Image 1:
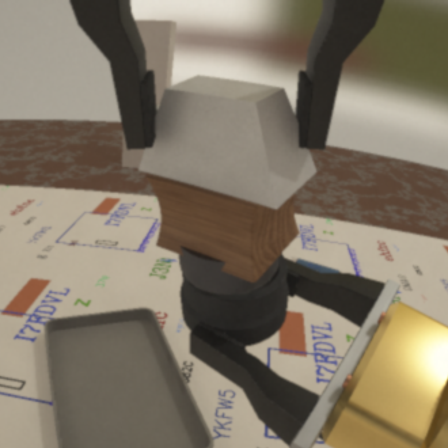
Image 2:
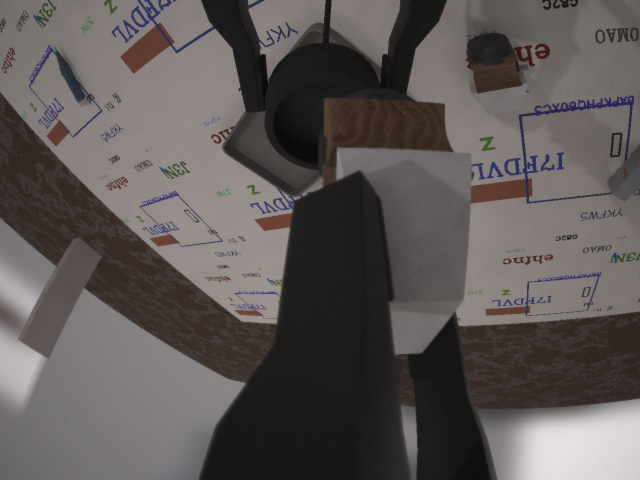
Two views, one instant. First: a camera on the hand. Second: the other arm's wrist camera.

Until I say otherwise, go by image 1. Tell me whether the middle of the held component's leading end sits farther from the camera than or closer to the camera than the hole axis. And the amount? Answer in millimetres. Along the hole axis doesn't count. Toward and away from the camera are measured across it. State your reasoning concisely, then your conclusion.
Image 1: tip at (229, 263), hole at (234, 264)
Image 2: tip at (375, 134), hole at (324, 126)
Let g be the gap along the axis, d the offset away from image 1's camera, and s the offset to the right in image 1
s ≈ -1.8 mm
In image 1 it looks 0.4 mm out along the axis: 0.78 g + 0.63 d = 0.4
In image 2 it looks 14.3 mm across the axis (right is positive): -0.85 d - 0.53 s = 14.3
Solving: g = 13.2 mm, d = -15.7 mm
Answer: 15.7 mm closer

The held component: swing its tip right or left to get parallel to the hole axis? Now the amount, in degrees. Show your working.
Tip at (229, 263)
50 mm back along its center line: (224, 113)
If it were straight, that would be at (228, 114)
The difference has a component of 3.8 px left
At about 3.88 px/mm, that's 3.8 / 3.88 = 1.0 mm
Its rear end leans asin(1.0 / 50) = 1° that way, so its tip points right
Answer: 1° left
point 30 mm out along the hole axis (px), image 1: (234, 192)
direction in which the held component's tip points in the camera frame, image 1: [0.02, 0.70, 0.71]
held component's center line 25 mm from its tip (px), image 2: (385, 199)
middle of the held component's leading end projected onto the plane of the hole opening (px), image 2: (370, 109)
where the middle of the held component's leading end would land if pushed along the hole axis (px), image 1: (229, 293)

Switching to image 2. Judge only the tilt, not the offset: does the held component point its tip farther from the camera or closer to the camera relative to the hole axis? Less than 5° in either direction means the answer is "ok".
ok
